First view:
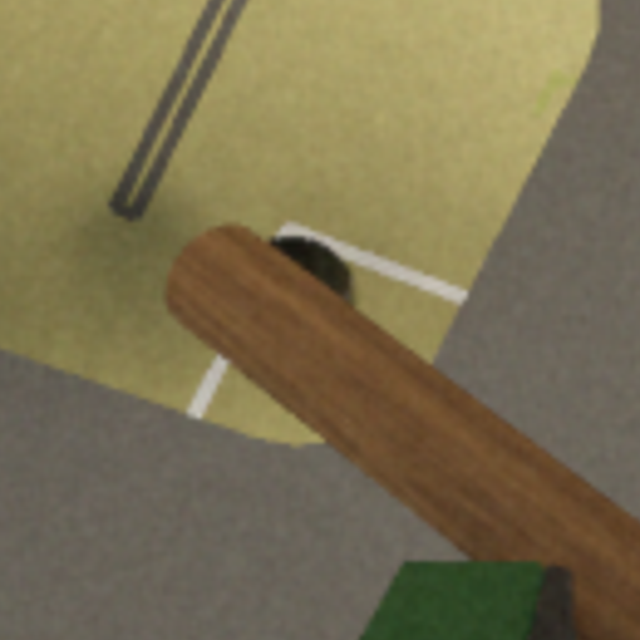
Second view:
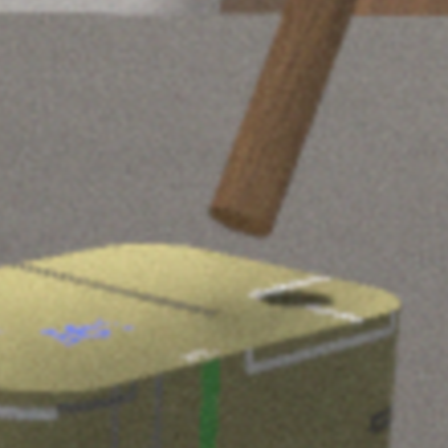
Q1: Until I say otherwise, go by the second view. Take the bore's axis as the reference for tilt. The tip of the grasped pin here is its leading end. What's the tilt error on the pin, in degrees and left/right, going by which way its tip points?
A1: 17° left
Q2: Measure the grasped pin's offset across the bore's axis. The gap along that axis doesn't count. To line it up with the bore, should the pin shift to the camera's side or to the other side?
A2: the other side
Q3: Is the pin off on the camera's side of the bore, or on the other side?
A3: the camera's side
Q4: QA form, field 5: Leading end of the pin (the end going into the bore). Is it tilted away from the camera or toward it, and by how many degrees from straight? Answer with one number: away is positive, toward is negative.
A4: -30°
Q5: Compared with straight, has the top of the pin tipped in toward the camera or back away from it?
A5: It has tipped 30 degrees back away from the camera.
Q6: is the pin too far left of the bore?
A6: yes
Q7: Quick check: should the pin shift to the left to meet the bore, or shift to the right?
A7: It should shift to the right.
